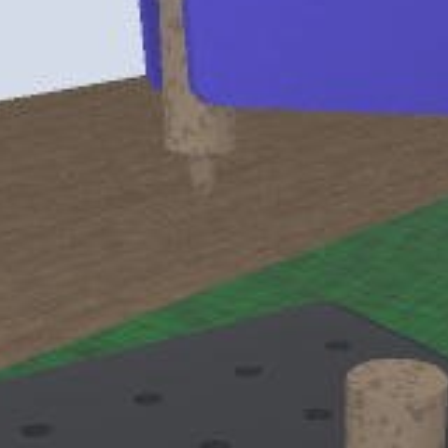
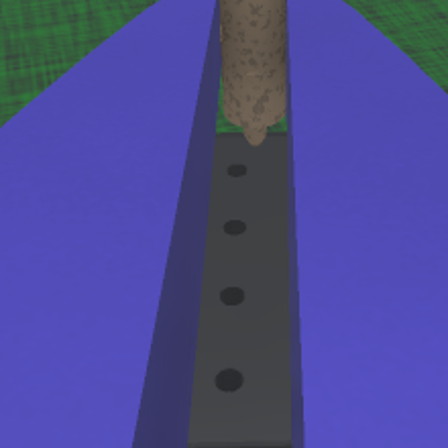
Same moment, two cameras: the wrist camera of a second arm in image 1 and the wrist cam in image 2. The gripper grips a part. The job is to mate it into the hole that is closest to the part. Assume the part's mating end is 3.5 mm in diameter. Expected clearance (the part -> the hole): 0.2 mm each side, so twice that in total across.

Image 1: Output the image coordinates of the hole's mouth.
(248, 370)
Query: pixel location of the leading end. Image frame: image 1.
(202, 191)
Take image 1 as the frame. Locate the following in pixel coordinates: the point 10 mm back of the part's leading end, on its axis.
(200, 113)
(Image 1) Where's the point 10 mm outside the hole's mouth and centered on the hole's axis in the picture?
(245, 304)
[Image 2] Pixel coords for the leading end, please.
(255, 142)
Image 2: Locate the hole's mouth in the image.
(232, 295)
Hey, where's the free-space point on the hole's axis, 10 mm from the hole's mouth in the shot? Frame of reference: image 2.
(230, 242)
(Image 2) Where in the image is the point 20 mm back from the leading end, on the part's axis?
(253, 26)
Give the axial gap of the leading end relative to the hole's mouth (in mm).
25.5 mm
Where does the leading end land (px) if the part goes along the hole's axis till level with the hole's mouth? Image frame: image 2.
(259, 278)
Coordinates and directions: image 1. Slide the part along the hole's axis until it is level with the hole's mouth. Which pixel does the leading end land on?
(211, 366)
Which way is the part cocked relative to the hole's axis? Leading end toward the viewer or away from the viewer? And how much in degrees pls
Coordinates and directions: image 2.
away, 2°
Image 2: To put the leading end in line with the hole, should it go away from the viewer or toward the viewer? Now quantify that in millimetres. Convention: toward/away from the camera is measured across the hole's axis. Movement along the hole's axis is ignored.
toward, 3.3 mm
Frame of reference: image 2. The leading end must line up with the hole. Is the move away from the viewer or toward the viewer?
toward
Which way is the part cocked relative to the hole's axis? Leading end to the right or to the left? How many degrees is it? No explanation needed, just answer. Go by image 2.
0°
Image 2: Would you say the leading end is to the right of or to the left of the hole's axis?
right
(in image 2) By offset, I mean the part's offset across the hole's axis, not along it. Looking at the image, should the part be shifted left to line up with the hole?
Yes
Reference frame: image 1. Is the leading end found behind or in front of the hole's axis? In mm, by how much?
behind, 1.9 mm
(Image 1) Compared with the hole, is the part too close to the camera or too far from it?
Too far
